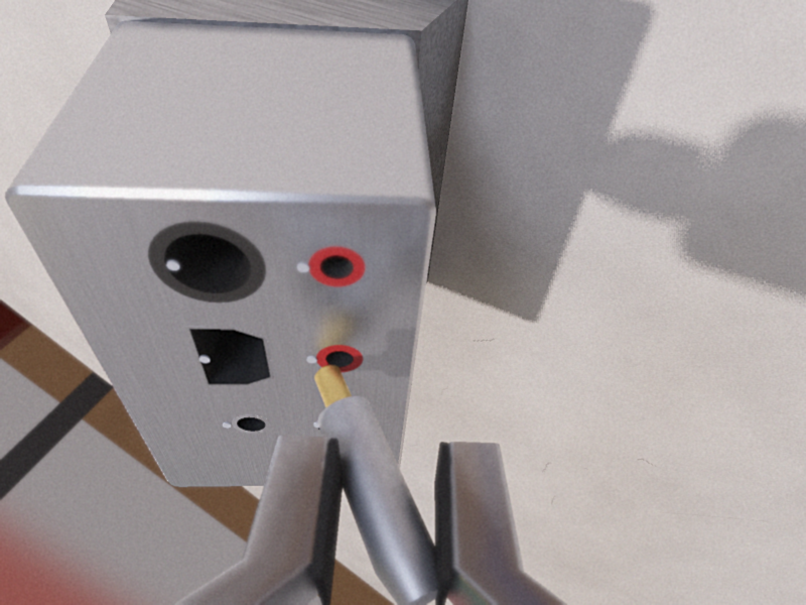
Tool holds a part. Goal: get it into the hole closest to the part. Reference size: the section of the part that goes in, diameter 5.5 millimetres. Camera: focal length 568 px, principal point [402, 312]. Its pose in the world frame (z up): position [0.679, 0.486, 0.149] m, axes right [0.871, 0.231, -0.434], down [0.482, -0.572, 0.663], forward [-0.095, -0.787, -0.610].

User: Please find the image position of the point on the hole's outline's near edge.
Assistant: [340, 350]
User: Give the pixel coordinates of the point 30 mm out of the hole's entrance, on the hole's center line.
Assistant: [334, 499]
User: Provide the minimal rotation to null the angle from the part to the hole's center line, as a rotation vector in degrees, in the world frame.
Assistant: [5, -21, -1]
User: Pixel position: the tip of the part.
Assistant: [326, 371]
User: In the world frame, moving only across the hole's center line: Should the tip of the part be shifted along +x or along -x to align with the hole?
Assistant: +x
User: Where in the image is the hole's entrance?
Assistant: [339, 359]
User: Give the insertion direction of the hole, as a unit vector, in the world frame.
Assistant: [-0.46, -0.09, -0.88]
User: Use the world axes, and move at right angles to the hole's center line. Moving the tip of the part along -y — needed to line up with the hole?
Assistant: no
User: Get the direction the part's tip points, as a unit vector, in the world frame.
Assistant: [-0.74, -0.16, -0.65]
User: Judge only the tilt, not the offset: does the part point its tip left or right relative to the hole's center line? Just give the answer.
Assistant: left
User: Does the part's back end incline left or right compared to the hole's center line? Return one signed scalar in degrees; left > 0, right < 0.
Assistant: -21
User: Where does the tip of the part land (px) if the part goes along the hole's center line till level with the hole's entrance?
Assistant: [326, 364]
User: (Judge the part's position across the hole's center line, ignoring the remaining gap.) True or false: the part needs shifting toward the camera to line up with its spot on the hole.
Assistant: True
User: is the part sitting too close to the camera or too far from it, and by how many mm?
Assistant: too far from the camera, 2.1 mm
